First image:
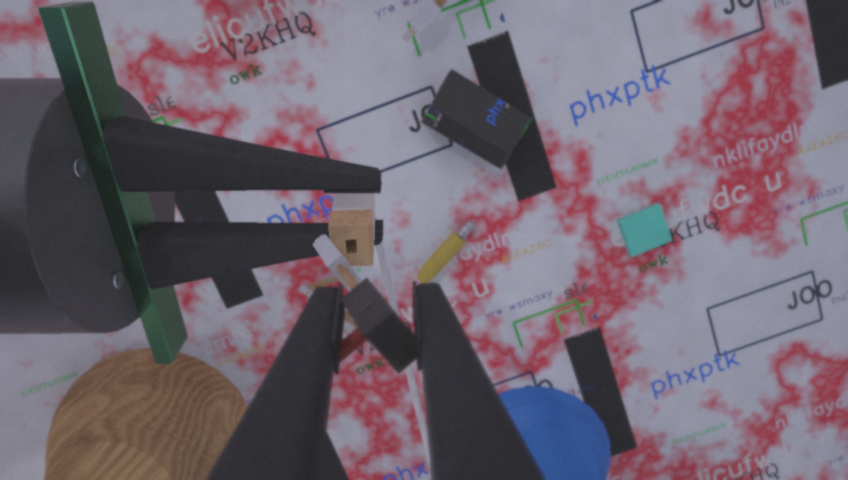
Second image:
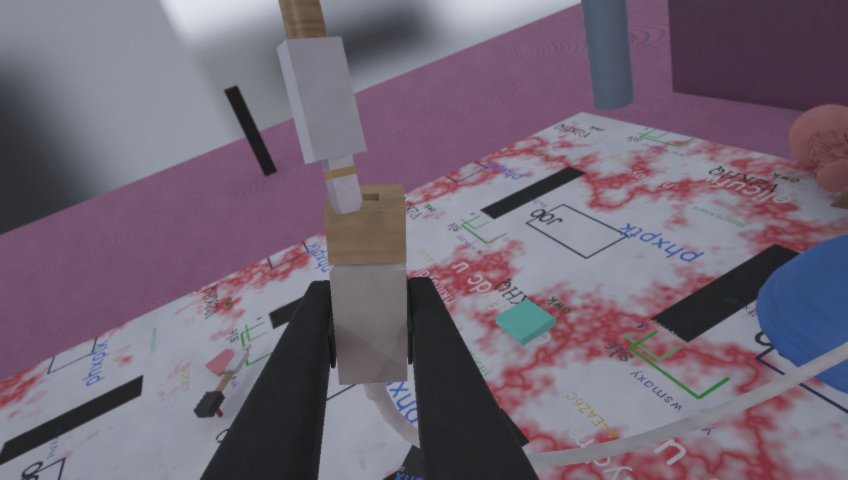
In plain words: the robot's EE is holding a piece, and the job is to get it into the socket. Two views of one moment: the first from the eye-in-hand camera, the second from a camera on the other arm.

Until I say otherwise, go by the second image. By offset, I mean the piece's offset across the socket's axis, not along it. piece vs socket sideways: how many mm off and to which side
3 mm, left
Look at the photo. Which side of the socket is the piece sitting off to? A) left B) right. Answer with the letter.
A
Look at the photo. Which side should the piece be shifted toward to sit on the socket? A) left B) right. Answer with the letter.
B
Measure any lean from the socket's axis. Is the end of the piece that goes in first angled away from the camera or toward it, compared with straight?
toward
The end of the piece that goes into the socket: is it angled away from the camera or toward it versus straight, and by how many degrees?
Toward the camera, 20°
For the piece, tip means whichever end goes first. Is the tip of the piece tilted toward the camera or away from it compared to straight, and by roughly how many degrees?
Toward the camera, 20°
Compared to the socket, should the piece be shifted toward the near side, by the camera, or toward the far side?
Toward the far side, 7 mm.
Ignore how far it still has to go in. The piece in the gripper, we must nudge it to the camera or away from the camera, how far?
Away from the camera, 7 mm.
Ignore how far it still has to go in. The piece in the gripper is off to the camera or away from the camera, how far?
To the camera, 7 mm.
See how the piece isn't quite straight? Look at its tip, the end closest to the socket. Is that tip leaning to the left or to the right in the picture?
Right
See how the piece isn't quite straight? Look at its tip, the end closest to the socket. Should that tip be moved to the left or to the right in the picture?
Left
